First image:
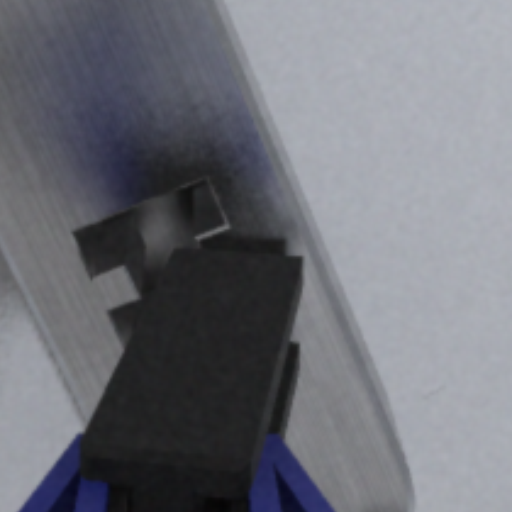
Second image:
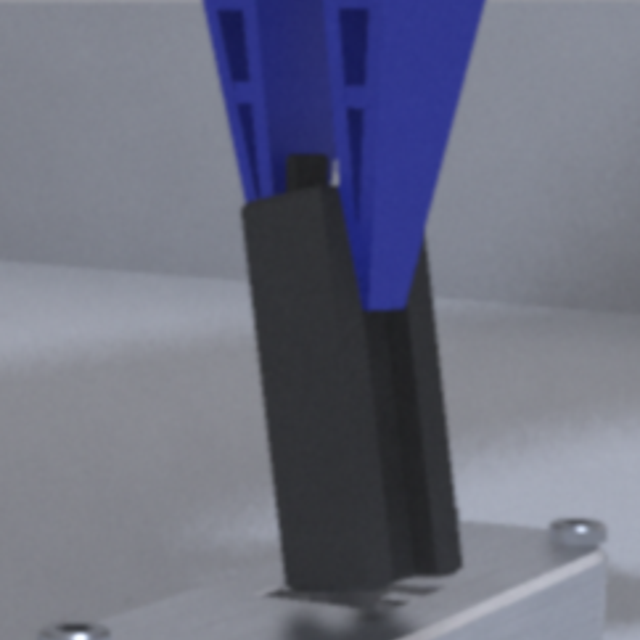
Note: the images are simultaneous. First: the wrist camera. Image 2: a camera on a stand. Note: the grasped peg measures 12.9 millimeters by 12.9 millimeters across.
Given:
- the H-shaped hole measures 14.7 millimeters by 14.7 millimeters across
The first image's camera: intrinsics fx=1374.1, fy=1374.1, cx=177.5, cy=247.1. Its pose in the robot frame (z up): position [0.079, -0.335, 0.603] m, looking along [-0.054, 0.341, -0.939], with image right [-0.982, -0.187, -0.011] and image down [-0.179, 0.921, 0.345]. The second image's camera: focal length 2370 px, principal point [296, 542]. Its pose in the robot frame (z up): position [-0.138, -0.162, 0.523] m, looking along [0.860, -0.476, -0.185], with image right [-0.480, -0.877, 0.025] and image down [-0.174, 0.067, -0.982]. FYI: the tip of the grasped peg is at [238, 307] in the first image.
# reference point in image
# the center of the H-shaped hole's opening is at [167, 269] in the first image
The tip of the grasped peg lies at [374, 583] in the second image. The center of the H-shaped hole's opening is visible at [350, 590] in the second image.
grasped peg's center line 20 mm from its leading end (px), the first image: [205, 403]
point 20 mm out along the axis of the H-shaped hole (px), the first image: [163, 351]
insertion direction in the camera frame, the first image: [0.01, -0.34, 0.94]
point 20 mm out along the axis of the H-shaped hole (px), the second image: [356, 400]
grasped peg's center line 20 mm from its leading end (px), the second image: [351, 386]
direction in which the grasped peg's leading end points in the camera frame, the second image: [0.12, 0.99, 0.08]
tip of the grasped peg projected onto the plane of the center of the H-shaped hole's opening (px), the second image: [373, 606]
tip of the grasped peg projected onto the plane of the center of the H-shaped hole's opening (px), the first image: [237, 298]
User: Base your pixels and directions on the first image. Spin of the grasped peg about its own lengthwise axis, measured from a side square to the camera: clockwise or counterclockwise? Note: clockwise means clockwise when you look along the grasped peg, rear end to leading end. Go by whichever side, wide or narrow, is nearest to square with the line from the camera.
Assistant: counterclockwise
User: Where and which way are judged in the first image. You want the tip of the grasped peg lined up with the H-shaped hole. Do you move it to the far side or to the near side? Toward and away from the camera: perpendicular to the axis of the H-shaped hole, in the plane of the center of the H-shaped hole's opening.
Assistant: near side
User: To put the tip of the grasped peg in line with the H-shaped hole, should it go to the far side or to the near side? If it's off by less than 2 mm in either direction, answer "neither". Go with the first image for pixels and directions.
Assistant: near side
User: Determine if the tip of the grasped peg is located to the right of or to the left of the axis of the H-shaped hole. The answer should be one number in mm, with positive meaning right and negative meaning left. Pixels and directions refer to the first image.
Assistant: 7.2
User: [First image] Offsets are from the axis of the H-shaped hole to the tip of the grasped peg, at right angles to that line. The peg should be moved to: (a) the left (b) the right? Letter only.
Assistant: a
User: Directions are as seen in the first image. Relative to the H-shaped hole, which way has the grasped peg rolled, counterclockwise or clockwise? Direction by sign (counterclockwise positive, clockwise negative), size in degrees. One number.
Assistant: -24
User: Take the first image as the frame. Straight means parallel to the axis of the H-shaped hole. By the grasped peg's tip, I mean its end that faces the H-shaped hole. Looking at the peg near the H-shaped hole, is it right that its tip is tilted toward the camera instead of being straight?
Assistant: Yes
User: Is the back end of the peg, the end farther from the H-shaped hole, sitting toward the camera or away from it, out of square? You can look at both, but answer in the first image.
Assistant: Away from it
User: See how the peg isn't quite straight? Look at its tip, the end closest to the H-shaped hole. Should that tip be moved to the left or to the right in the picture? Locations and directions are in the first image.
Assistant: Left
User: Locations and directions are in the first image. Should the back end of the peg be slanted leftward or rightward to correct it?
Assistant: It should be slanted rightward.
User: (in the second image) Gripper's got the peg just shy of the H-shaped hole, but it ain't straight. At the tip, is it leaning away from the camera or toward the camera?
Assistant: Toward
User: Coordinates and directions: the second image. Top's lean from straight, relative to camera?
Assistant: 6° away from the camera.
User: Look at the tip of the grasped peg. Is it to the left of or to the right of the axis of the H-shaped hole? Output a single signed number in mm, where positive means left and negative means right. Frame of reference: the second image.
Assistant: -2.4
